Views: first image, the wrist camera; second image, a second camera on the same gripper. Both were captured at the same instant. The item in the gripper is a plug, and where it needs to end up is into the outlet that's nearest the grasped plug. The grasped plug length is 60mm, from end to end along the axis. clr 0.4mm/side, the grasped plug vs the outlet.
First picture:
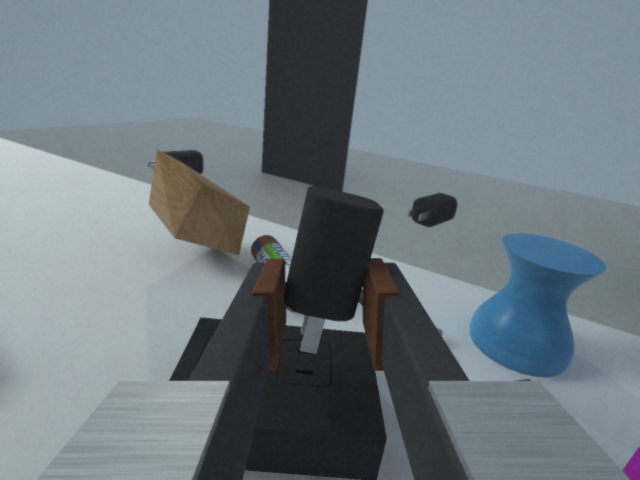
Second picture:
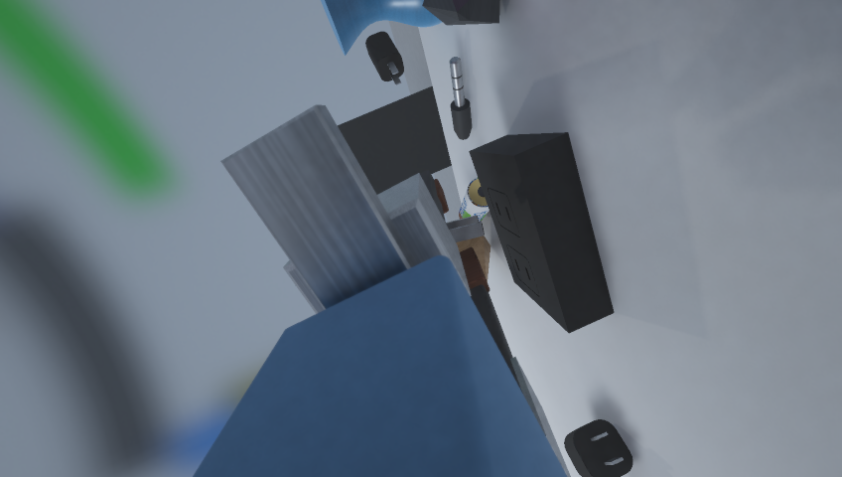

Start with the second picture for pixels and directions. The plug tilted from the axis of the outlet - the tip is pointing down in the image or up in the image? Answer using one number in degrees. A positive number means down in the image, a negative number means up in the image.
10
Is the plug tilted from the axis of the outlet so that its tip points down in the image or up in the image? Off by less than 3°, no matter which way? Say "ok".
down
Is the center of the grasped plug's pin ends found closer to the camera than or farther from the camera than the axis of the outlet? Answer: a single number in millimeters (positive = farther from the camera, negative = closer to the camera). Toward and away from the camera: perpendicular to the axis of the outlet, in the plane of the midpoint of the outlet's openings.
-4.8
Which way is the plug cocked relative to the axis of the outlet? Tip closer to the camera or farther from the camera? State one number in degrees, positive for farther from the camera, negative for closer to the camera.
-6
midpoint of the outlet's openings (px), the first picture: [305, 361]
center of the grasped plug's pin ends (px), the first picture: [307, 343]
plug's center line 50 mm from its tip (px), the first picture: [338, 222]
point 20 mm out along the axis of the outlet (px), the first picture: [309, 321]
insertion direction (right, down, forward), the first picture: [-0.10, 0.91, 0.40]
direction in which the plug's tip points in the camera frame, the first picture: [-0.23, 0.94, 0.25]
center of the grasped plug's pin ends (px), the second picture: [480, 224]
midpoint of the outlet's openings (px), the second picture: [503, 211]
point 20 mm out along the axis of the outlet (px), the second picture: [464, 227]
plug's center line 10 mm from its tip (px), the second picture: [459, 229]
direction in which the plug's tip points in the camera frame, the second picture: [0.97, -0.24, -0.07]
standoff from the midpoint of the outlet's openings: 13.3 mm
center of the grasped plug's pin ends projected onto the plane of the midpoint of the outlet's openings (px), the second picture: [507, 213]
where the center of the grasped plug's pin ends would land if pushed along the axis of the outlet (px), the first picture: [304, 369]
